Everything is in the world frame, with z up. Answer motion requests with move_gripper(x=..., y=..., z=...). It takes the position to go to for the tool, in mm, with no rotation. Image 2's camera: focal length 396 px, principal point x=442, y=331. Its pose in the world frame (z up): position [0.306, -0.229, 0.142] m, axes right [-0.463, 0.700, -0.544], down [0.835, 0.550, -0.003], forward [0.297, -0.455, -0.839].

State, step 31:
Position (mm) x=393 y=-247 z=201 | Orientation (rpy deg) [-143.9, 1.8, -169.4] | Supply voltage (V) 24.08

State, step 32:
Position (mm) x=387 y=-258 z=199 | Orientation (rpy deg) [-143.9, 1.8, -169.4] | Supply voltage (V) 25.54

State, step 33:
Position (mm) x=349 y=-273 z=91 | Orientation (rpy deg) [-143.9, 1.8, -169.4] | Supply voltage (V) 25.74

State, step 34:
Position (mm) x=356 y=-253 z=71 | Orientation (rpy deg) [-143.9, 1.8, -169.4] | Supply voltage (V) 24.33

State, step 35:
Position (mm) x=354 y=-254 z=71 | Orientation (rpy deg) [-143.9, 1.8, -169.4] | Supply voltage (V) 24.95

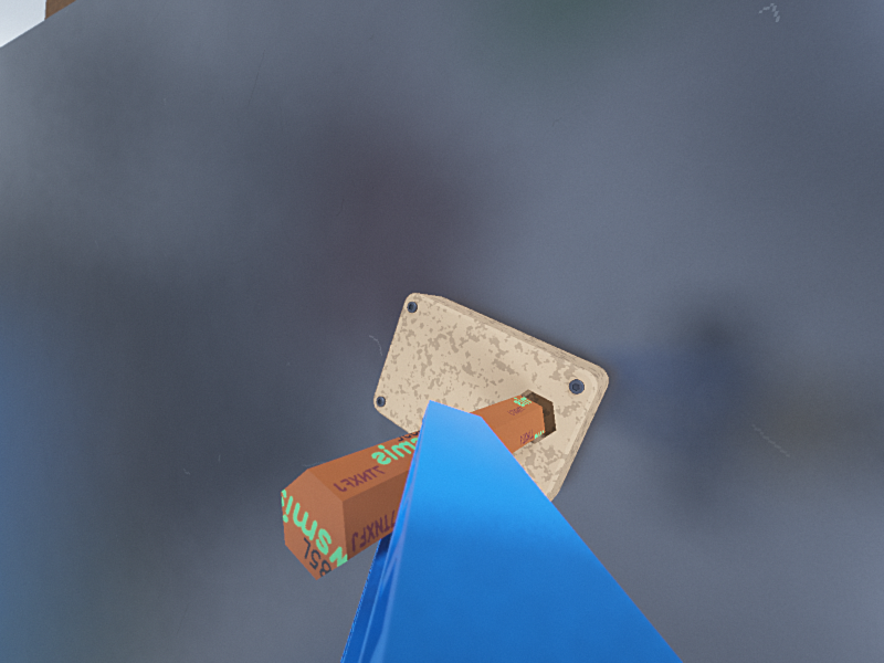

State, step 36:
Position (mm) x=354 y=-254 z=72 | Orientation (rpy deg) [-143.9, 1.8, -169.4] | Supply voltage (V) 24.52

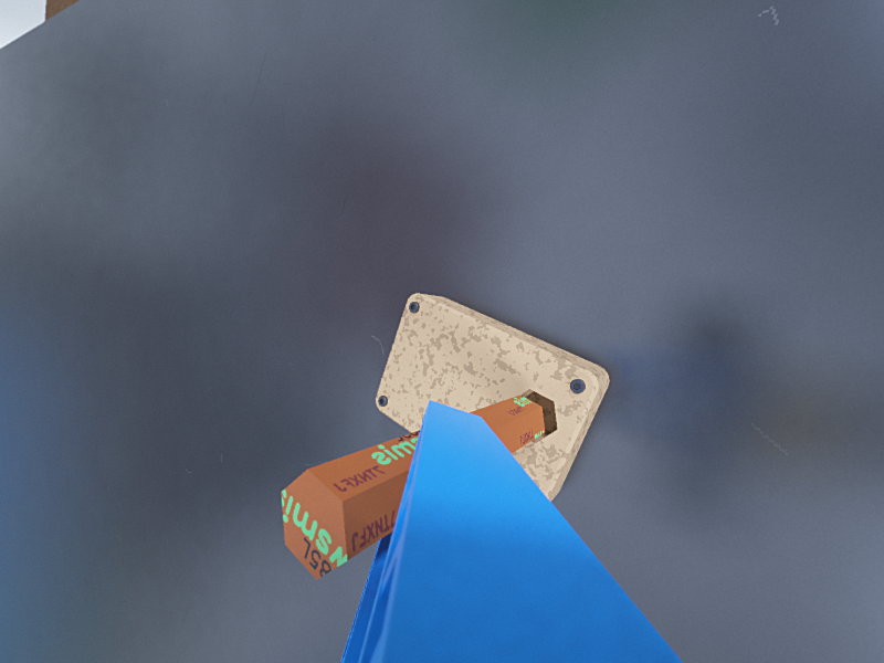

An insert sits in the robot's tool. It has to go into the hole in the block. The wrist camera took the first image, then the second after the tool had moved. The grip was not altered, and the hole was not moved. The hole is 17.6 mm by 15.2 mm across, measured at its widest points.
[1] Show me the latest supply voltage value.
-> 24.52 V

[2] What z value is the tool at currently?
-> 72

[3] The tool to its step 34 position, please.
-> move_gripper(x=356, y=-253, z=71)
